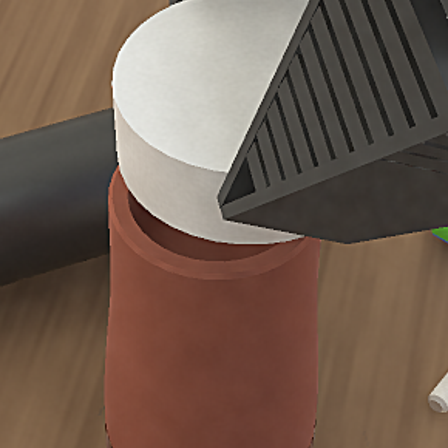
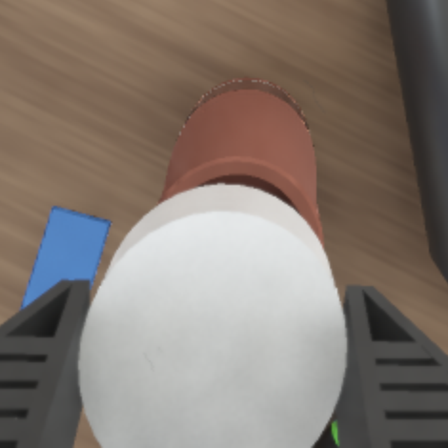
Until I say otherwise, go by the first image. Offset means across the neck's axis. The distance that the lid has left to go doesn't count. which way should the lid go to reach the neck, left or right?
left
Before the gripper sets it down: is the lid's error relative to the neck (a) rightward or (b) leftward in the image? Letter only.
a
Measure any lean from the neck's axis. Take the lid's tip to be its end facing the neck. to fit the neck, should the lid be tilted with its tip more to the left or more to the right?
left
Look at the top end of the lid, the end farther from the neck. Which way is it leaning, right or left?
Left
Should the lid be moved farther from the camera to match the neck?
Yes
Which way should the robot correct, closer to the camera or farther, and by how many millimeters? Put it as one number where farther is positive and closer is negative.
+0.7 mm
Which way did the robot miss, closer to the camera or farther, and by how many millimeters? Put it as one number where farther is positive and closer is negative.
-0.7 mm
